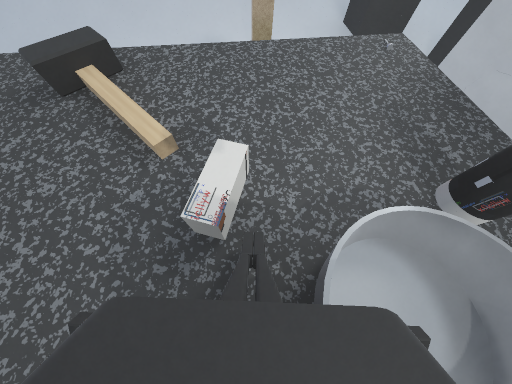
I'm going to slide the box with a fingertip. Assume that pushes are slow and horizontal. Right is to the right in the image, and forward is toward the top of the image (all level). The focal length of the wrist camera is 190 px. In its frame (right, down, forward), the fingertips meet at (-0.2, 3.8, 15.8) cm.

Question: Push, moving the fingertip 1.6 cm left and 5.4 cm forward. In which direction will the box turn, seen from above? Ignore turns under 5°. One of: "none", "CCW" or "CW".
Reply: CCW
